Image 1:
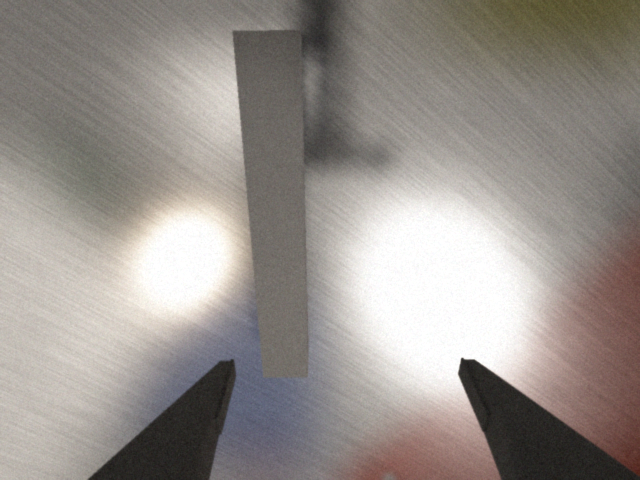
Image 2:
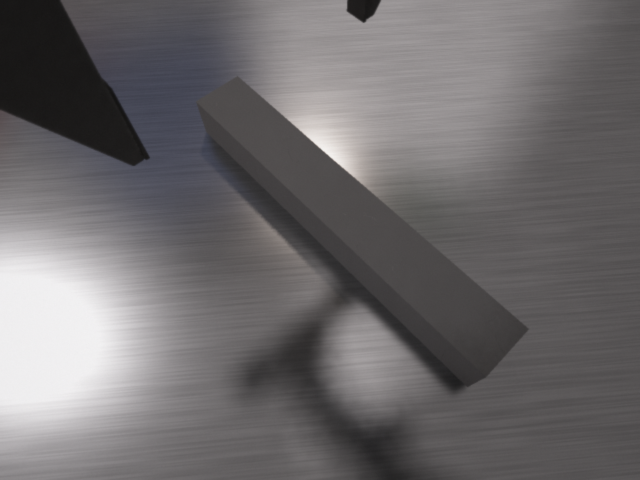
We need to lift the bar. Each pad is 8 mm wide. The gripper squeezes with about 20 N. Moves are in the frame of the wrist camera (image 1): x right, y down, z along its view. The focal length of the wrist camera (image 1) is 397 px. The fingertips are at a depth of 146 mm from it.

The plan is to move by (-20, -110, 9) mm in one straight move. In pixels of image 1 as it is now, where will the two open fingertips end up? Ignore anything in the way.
(188, 77) and (399, 76)

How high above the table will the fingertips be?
71 mm

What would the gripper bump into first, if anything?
Nothing
